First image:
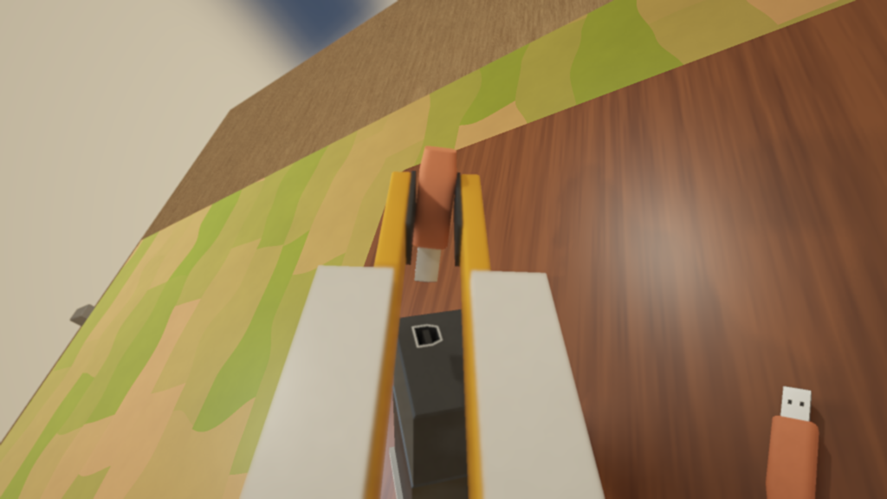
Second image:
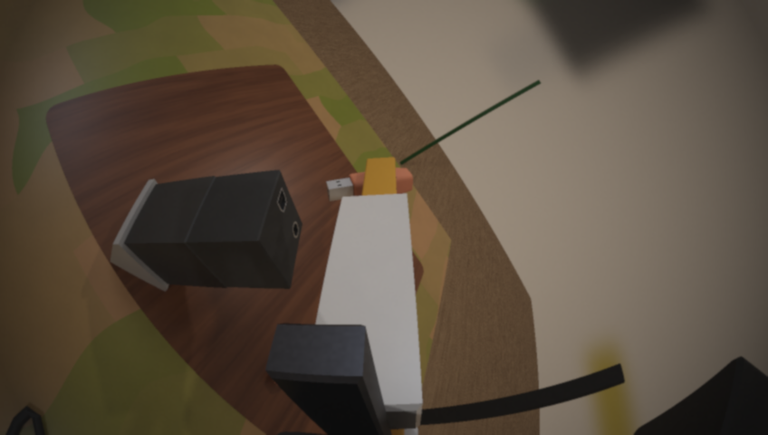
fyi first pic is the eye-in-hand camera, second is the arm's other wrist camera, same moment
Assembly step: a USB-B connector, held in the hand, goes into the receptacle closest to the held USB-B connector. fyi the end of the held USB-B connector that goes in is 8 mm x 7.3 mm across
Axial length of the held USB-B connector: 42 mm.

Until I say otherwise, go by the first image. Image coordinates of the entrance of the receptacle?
[427, 335]

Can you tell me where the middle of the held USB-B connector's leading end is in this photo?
[425, 277]

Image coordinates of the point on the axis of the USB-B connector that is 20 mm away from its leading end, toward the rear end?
[432, 218]

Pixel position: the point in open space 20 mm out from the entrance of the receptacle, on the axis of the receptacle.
[428, 292]

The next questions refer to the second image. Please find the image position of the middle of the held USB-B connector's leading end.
[327, 191]

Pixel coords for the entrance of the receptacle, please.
[282, 201]

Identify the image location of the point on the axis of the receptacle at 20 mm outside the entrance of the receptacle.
[321, 198]

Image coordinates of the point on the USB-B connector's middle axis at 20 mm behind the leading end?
[367, 185]

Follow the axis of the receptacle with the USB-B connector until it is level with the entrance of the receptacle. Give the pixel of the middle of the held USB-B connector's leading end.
[284, 194]

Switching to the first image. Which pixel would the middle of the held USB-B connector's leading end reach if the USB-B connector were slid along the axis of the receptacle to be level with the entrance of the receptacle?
[424, 326]

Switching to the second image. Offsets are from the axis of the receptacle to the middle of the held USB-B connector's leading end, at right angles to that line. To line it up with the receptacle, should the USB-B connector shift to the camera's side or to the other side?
the camera's side

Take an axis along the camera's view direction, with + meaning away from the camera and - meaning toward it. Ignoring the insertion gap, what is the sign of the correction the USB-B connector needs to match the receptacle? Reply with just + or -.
-

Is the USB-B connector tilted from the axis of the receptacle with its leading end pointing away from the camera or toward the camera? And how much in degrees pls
18.4° toward

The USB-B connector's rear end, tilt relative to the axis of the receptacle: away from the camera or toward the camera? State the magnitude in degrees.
18.4° away

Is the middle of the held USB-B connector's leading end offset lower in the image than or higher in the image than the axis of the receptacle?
Higher

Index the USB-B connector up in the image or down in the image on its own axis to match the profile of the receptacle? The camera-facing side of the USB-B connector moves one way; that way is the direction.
Down

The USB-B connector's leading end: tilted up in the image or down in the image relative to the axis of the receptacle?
Down

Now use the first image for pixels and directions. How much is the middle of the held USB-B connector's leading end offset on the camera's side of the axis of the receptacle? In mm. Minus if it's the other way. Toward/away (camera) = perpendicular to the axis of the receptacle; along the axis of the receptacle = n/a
-4.0
